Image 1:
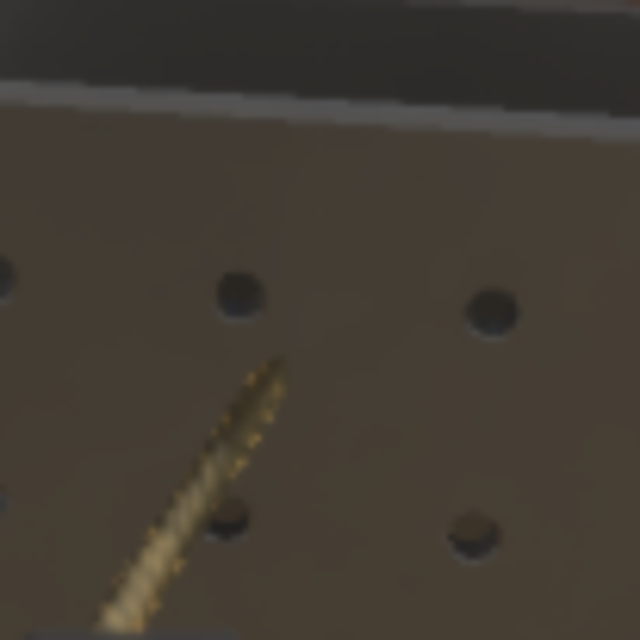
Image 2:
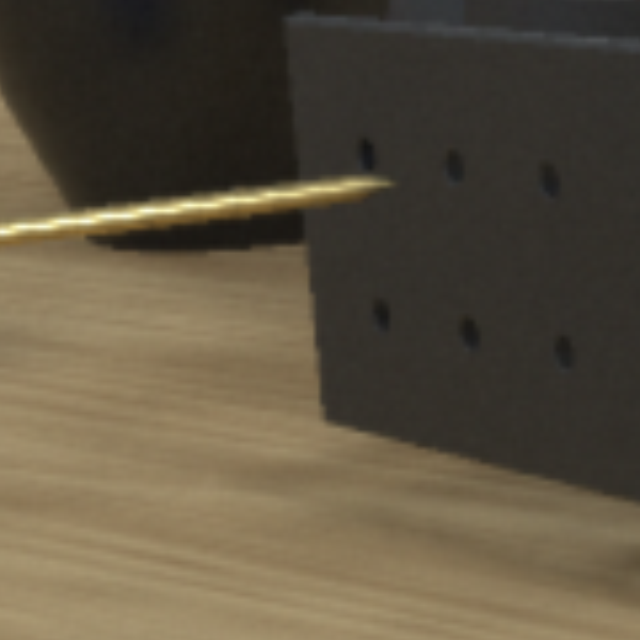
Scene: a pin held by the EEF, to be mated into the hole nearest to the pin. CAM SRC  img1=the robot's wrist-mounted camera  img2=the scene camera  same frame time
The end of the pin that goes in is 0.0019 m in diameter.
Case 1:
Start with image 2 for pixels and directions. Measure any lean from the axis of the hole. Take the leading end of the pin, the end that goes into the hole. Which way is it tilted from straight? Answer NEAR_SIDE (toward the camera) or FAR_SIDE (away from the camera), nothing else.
NEAR_SIDE

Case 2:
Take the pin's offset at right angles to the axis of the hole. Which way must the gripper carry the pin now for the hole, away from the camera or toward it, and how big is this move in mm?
Away from the camera, 2.0 mm.

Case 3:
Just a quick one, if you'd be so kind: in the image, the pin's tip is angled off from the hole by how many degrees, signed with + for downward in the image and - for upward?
+3°
